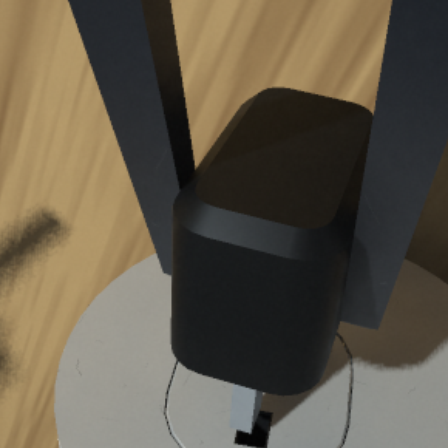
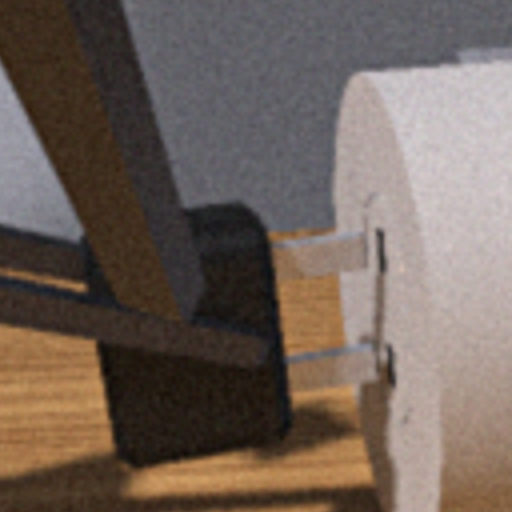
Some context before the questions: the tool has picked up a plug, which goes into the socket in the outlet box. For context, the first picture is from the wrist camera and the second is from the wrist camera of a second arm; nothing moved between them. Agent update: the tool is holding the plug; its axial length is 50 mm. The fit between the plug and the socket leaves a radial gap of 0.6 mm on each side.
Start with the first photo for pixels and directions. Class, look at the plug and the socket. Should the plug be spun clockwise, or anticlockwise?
anticlockwise

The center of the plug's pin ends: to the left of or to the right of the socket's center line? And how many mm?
0.3 mm left

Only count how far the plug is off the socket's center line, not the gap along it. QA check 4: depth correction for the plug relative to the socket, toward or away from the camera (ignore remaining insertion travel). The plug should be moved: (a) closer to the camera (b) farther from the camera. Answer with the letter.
b

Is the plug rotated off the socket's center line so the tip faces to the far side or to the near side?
Near side

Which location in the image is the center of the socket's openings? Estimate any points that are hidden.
(262, 382)

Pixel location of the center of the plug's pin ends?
(262, 375)

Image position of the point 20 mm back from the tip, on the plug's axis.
(272, 298)

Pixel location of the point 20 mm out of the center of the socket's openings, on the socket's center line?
(272, 309)

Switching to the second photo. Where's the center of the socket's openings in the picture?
(386, 308)

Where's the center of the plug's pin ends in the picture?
(371, 305)

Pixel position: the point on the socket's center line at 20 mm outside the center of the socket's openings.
(279, 321)

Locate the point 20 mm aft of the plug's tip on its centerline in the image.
(264, 322)

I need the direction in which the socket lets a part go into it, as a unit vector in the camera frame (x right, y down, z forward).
[0.96, -0.12, 0.24]

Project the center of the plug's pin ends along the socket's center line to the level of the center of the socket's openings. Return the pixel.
(386, 304)

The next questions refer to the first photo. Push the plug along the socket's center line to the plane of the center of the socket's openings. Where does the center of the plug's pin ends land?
(261, 385)
